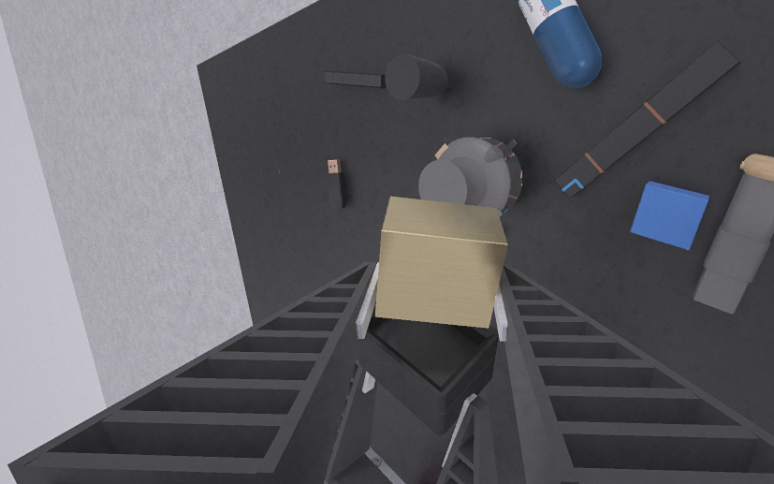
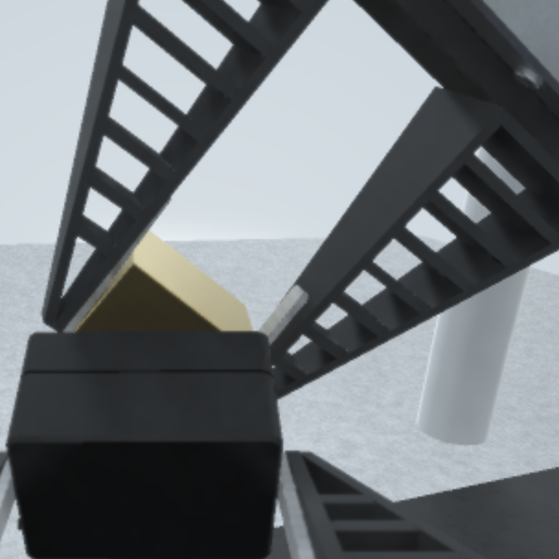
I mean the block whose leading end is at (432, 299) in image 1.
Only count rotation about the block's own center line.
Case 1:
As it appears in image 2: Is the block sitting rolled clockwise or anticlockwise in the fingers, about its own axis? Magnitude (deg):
clockwise, 2°
